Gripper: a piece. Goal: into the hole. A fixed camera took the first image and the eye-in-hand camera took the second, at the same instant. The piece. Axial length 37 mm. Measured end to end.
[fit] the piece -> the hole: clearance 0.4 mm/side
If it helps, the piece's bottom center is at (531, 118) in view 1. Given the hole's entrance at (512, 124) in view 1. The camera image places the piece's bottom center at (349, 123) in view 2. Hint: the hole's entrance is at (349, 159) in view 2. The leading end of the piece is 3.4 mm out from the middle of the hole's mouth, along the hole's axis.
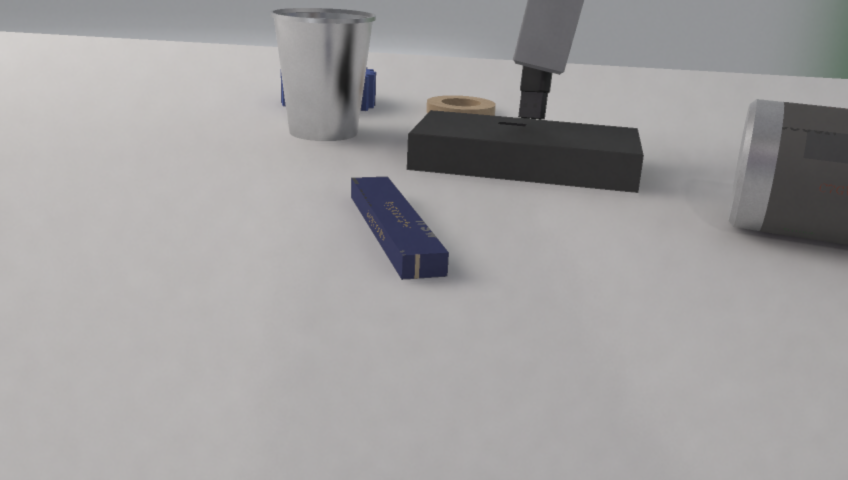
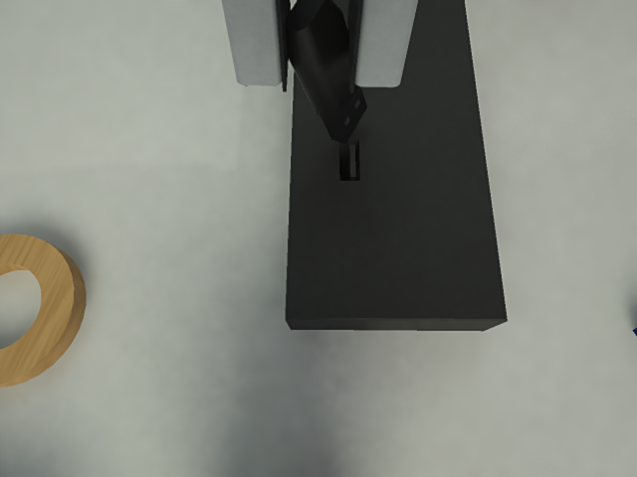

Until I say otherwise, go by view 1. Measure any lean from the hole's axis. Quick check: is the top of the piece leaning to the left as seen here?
No.
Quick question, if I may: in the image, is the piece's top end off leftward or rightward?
It is off 2° rightward.
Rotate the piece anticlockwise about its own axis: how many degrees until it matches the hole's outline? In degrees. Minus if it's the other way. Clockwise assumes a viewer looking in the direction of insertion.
30
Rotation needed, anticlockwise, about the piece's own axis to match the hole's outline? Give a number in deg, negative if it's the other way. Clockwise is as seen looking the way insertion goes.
30
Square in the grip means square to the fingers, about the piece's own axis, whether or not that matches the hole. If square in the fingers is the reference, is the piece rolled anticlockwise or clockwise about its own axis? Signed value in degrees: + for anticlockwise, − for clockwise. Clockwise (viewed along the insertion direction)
-30
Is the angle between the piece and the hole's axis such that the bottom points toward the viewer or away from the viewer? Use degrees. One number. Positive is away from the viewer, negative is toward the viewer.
-15
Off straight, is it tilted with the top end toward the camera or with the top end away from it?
Top away
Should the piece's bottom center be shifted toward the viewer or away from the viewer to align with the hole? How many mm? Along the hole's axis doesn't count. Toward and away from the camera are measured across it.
0 mm
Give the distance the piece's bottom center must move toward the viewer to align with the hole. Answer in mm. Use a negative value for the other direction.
0
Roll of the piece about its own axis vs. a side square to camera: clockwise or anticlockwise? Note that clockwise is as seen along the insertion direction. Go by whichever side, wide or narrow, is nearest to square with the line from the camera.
Clockwise
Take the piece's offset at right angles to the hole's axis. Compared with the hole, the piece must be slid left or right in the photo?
Left
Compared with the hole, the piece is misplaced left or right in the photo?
Right
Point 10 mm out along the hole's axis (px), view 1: (514, 102)
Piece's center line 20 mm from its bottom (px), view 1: (536, 74)
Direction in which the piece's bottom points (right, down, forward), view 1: [-0.11, 0.99, 0.10]
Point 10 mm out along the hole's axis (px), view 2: (351, 137)
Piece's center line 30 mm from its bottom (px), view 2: (315, 36)
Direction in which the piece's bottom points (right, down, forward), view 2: [0.29, 0.34, 0.90]
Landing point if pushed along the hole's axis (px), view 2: (349, 130)
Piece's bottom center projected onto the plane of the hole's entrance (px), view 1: (530, 125)
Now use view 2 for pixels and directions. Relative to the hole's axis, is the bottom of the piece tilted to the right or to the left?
Right
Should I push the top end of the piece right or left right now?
Right
